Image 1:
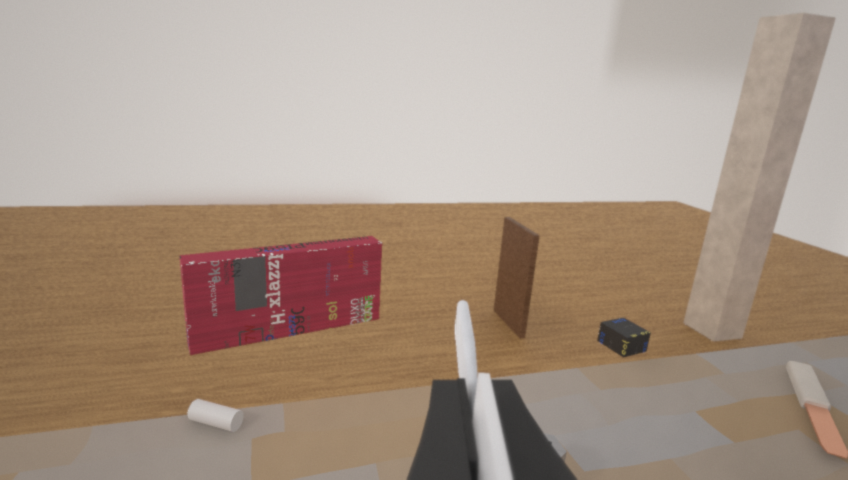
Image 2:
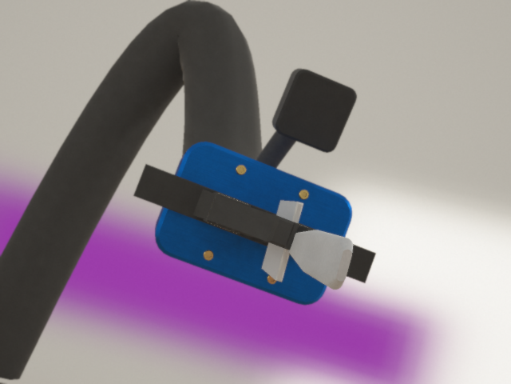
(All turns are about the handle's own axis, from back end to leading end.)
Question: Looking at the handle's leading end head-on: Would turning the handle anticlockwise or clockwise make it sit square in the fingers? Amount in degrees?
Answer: 5° clockwise
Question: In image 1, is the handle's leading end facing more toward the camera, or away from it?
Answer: Away
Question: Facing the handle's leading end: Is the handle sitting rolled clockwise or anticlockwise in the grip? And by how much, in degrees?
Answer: 5° anticlockwise
